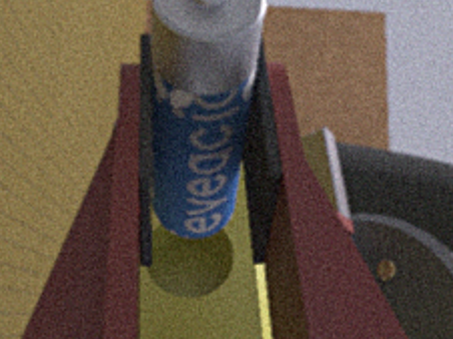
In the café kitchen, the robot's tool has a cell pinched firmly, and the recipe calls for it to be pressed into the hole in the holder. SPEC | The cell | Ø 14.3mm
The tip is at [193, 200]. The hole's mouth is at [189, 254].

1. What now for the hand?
It's lined up and straight, so guide it straight in.
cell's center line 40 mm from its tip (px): [204, 48]
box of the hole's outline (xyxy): [144, 214, 233, 297]
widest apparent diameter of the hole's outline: 90 px
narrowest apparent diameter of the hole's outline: 84 px
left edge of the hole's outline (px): [144, 250]
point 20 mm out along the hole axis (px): [193, 199]
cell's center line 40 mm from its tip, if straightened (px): [204, 44]
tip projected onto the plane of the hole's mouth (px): [189, 257]
